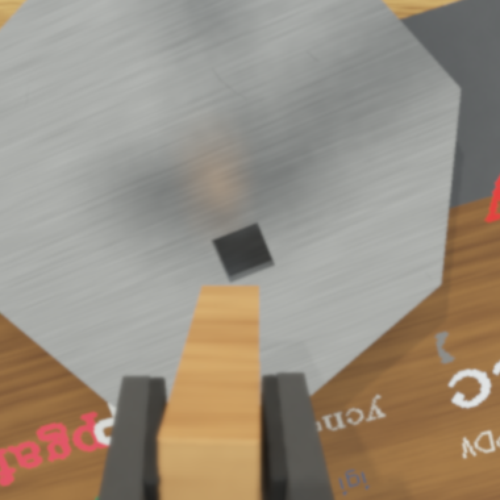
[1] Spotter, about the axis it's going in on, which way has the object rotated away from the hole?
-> Clockwise
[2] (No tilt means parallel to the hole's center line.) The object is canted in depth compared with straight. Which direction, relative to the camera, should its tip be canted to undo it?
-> Toward the camera
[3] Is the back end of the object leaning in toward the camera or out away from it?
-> toward
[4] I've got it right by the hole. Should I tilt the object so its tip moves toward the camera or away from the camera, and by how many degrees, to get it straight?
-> Tip toward the camera, 7°
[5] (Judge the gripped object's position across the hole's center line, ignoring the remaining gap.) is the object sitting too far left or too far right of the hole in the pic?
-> too far left
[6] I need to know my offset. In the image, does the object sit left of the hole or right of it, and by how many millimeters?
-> Left of it, 5.1 mm
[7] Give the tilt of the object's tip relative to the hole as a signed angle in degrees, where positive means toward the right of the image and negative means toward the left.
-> +3°
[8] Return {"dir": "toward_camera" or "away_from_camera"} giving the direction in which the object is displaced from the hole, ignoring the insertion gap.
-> {"dir": "away_from_camera"}
